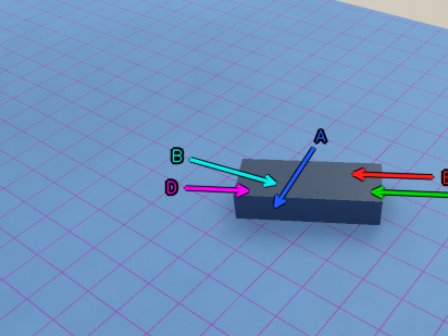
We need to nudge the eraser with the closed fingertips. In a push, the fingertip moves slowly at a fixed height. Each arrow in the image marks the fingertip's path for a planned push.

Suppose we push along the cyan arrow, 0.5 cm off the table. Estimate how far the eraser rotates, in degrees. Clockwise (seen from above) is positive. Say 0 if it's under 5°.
0
